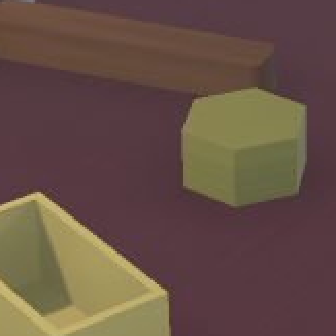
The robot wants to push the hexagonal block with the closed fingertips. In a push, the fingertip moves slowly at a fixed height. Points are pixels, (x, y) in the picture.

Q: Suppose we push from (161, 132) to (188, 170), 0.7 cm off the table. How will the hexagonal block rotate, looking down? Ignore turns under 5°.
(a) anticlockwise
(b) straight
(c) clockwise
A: a

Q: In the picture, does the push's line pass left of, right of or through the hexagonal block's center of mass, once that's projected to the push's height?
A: Left of it

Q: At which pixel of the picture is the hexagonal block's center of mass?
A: (245, 146)
